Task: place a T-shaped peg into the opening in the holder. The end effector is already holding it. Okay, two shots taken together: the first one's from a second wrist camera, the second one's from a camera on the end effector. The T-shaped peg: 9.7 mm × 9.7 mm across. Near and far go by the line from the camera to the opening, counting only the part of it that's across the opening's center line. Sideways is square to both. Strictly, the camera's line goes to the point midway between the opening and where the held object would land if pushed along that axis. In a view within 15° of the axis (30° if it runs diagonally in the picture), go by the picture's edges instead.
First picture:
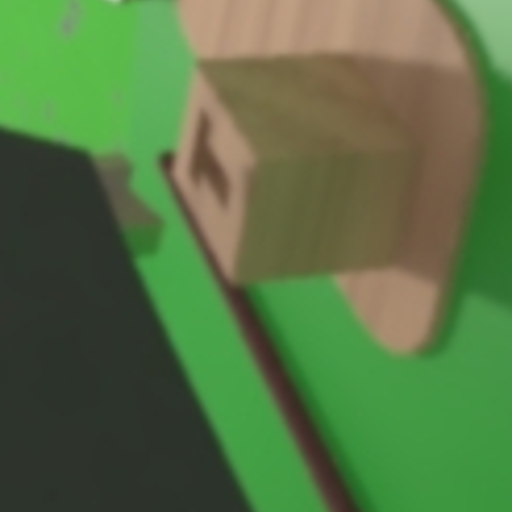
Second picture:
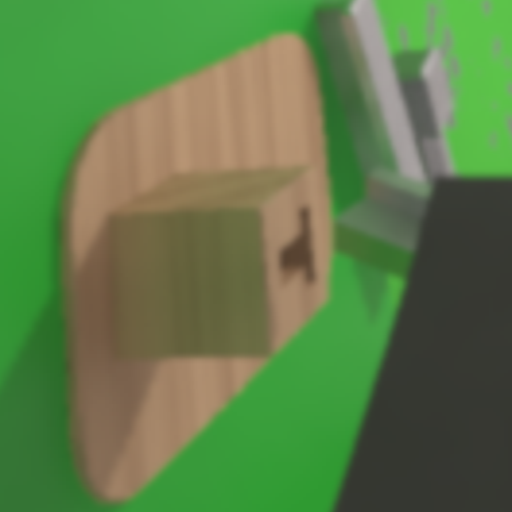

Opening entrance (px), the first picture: [211, 168]
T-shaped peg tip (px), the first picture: [139, 212]
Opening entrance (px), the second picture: [296, 255]
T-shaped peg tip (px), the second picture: [353, 216]
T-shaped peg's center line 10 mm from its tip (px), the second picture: [413, 240]
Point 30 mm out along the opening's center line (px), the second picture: [507, 248]
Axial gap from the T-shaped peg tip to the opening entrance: 9.4 mm
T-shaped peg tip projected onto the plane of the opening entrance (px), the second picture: [290, 219]
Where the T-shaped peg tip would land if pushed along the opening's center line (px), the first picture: [207, 206]

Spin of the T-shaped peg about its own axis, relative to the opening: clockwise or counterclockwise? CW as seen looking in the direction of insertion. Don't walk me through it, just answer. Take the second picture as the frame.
Counterclockwise

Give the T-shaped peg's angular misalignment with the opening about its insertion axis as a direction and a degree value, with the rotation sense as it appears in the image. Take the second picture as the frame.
anticlockwise 8.2 deg

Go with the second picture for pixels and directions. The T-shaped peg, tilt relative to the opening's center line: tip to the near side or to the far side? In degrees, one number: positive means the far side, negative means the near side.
11.9

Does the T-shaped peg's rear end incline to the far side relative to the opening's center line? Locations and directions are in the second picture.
No

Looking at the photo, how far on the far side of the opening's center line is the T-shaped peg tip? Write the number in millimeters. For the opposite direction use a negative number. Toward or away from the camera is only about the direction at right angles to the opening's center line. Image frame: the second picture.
-2.3

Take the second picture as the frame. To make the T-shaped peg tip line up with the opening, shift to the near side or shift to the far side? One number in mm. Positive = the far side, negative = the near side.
2.3

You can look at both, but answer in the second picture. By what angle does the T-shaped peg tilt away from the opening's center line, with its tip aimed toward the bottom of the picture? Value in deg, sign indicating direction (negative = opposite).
-17.3
